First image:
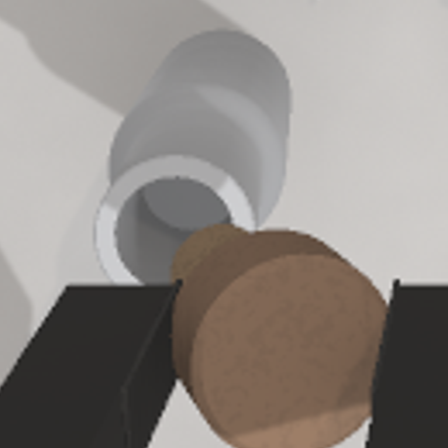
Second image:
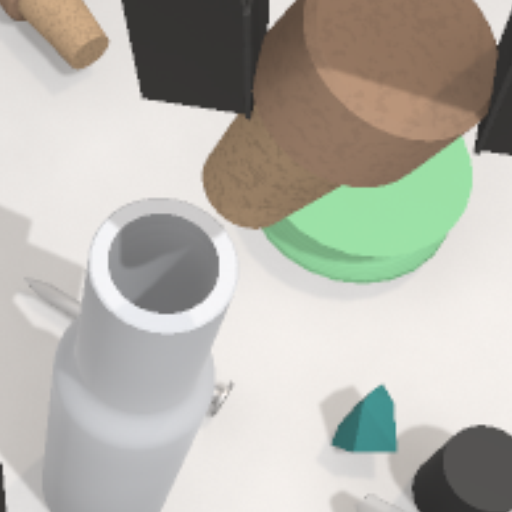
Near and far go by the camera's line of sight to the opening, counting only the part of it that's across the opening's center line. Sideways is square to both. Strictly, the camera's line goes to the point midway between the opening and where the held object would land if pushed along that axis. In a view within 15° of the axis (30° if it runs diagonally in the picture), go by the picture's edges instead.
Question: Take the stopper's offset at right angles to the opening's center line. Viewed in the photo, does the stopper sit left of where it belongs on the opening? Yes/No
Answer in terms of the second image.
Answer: No
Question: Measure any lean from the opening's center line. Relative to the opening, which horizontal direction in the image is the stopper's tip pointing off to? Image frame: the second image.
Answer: Left
